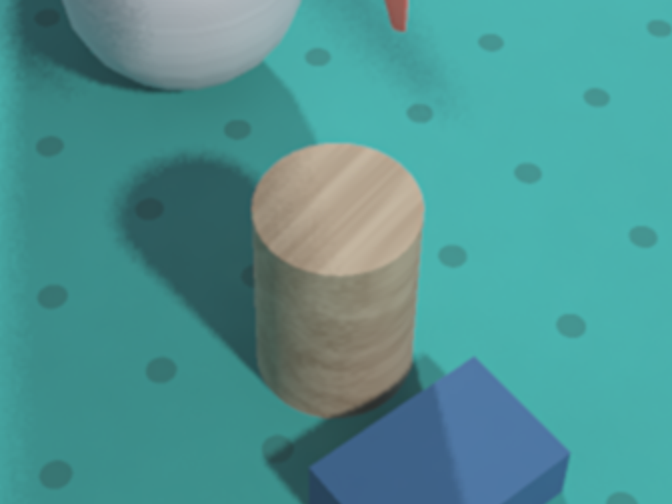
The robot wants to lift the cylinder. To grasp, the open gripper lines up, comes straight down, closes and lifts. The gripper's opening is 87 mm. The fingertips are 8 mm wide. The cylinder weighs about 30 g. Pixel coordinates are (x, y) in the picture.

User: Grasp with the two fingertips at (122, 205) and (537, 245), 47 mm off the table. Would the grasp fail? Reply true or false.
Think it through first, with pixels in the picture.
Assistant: Way in: clear.
The fingers overlap it by 4 mm from their tips.
Width at the pads: 35 mm
Once gripped, the pads press on it head-on.
Weight: about 30 g
Center of mass: (336, 283), 2 mm horizontally from the middle of where it's gripped
The pads can hold that.
Answer: false
